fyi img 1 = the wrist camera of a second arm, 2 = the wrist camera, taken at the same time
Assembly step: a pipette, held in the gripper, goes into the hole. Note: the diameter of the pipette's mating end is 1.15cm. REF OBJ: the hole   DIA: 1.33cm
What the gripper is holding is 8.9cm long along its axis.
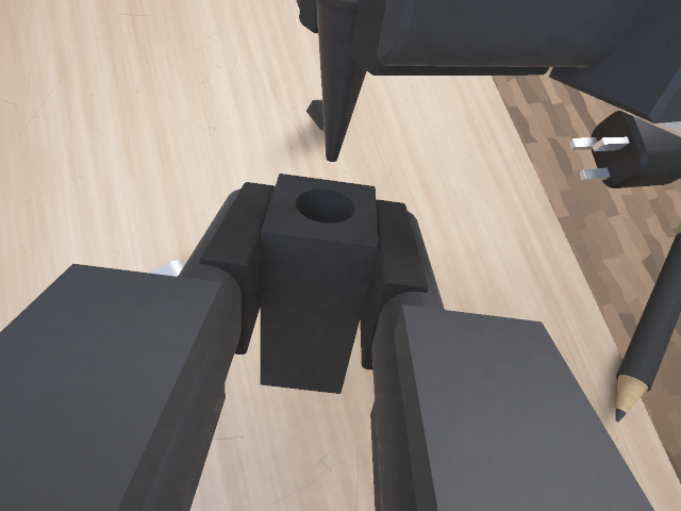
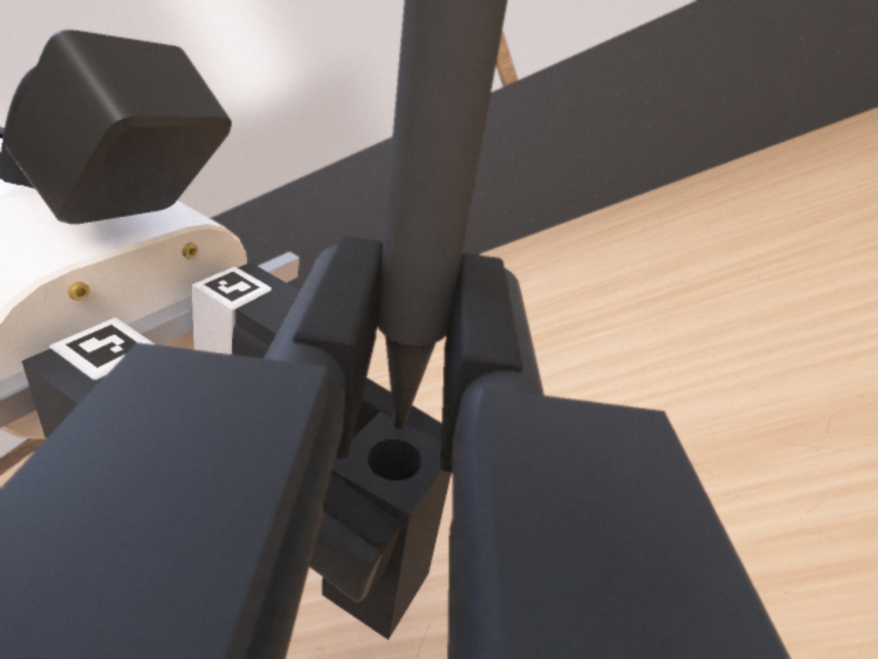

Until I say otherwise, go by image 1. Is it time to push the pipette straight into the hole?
Yes. It's lined up and straight, so slide it straight in.
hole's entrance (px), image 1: (325, 205)
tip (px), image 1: (331, 159)
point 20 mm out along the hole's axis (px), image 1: (337, 116)
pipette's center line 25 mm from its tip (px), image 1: (350, 18)
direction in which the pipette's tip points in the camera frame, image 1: [-0.12, 0.75, 0.65]
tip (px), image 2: (399, 425)
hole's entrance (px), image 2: (394, 459)
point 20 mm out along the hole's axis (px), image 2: (402, 397)
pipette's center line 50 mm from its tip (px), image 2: (426, 223)
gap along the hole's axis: 11 mm
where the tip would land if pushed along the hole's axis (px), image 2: (394, 459)
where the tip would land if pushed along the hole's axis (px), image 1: (325, 205)
